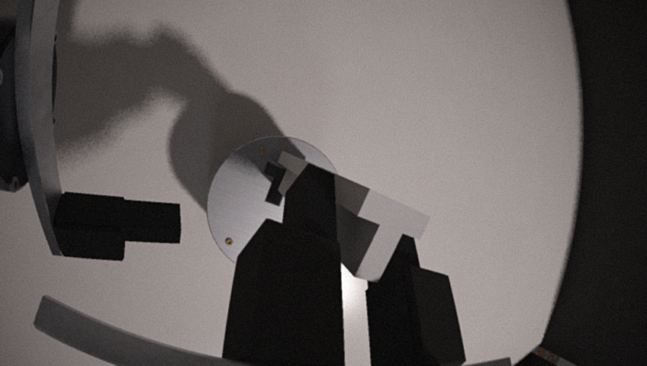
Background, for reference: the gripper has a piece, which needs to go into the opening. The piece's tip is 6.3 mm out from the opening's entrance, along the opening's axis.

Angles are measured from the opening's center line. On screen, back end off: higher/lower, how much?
Lower, 5°

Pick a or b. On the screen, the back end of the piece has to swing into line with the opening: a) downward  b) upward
b

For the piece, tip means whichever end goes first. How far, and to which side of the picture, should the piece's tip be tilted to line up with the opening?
2° to the left

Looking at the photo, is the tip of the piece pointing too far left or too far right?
It's pointing too far right.

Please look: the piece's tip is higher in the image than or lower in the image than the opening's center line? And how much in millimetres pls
Higher, 6 mm

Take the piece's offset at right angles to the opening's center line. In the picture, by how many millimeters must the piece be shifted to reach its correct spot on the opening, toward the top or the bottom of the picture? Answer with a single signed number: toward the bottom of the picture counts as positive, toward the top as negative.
+6 mm

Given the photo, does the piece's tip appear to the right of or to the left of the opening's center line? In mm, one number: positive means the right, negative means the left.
6

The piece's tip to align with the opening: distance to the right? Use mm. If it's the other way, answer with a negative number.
-6
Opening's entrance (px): [278, 185]
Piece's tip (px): [291, 175]
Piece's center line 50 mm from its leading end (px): [317, 194]
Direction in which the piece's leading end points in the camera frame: [-0.33, -0.19, 0.92]
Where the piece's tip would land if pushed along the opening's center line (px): [288, 174]
